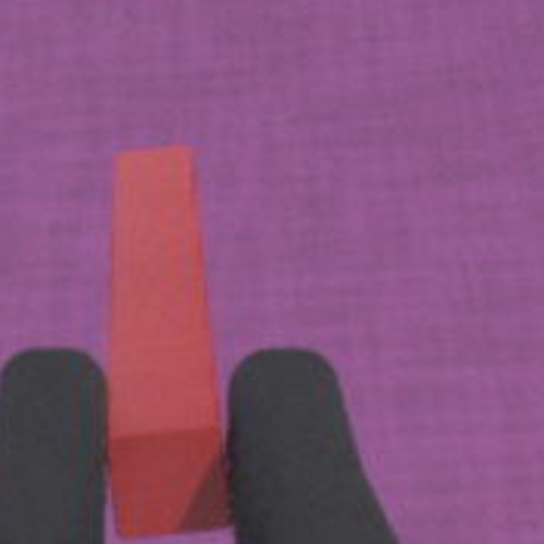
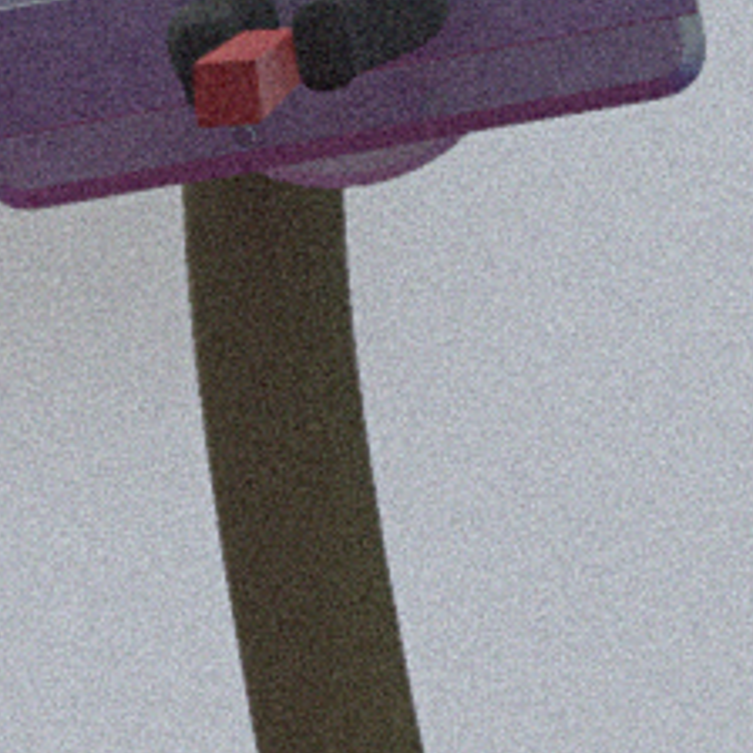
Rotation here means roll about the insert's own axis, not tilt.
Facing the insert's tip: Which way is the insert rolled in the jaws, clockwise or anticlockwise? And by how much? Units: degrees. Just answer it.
7° clockwise

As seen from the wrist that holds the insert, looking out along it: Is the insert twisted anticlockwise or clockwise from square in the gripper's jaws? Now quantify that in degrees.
7° anticlockwise

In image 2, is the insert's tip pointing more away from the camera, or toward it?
Toward

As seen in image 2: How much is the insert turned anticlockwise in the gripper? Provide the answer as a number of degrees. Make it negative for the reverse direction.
-7
